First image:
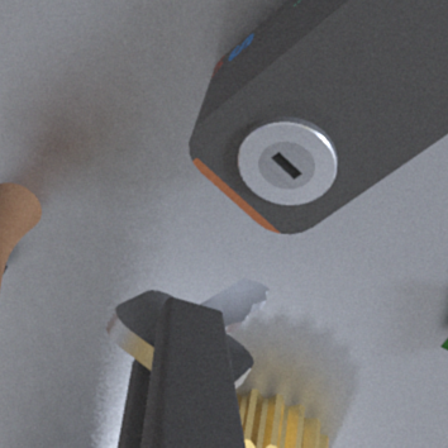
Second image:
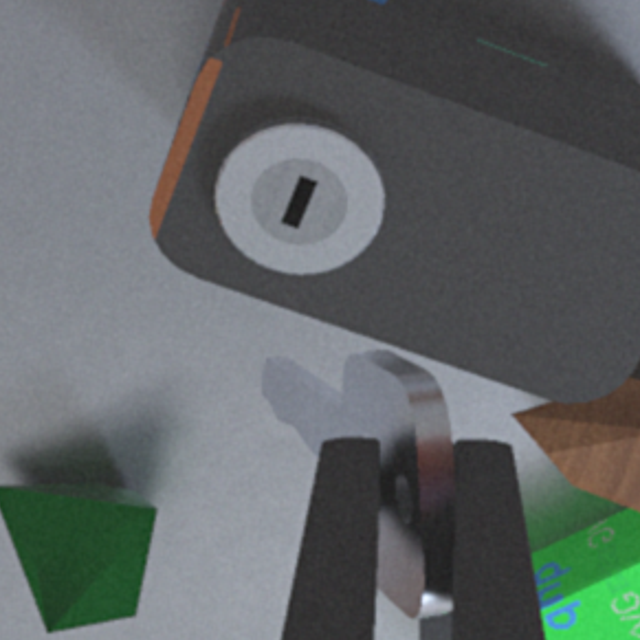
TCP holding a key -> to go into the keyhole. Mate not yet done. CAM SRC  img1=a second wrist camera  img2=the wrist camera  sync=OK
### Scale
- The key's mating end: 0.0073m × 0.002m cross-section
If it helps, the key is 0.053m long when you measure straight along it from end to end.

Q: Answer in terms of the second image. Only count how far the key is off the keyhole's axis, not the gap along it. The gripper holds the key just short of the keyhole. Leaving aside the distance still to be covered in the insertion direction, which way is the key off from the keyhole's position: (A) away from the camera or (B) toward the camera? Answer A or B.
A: B

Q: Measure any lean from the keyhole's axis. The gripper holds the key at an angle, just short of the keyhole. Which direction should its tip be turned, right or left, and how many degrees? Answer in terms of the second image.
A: Right, 16 degrees

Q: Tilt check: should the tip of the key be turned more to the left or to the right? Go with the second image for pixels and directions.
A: right

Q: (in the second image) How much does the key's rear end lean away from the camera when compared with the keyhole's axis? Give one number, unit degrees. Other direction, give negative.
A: -26

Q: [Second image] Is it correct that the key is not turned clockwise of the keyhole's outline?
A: Yes

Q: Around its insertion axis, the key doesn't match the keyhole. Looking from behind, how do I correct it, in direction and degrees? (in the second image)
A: Clockwise by 21°
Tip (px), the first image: (262, 290)
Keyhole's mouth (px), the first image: (286, 165)
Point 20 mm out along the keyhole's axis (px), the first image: (278, 215)
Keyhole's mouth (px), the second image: (299, 202)
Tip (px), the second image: (270, 384)
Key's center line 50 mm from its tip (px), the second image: (426, 500)
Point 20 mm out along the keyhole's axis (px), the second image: (286, 275)
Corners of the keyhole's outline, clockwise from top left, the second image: (300, 174), (318, 181), (298, 229), (280, 222)
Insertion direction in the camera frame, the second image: [0.01, -0.39, 0.92]
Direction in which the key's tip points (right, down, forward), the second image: [-0.34, -0.01, 0.94]
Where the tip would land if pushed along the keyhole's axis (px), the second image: (301, 197)
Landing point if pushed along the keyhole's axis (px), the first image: (284, 163)

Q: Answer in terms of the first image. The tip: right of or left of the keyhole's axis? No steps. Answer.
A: Left
